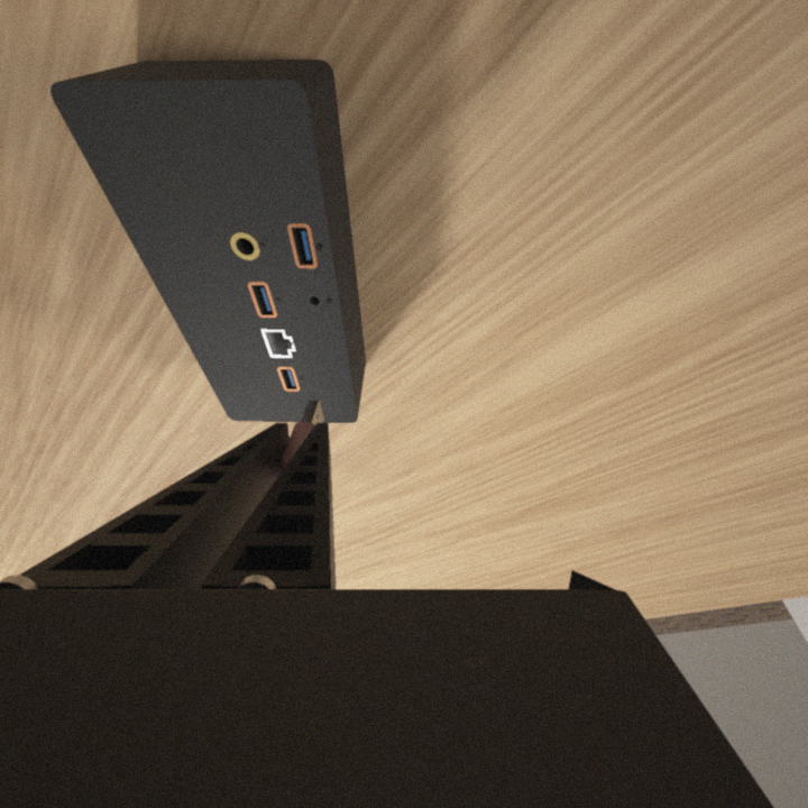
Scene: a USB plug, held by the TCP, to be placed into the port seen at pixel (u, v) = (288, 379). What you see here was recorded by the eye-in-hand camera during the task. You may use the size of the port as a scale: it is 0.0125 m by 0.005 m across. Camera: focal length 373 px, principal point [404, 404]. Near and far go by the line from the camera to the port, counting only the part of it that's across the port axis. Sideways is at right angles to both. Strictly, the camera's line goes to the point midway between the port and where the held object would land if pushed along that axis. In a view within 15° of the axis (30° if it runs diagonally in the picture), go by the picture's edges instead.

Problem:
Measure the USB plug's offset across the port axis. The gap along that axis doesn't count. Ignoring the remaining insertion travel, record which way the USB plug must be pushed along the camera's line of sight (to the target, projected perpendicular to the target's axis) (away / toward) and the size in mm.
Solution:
Away, 7 mm

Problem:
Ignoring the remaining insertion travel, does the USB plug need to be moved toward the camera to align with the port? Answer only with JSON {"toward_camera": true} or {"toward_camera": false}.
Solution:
{"toward_camera": false}

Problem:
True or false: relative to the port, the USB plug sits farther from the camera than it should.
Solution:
False

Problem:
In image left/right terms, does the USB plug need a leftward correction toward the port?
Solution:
Yes

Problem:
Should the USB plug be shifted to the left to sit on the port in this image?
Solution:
Yes

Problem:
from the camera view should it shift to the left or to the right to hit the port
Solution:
to the left
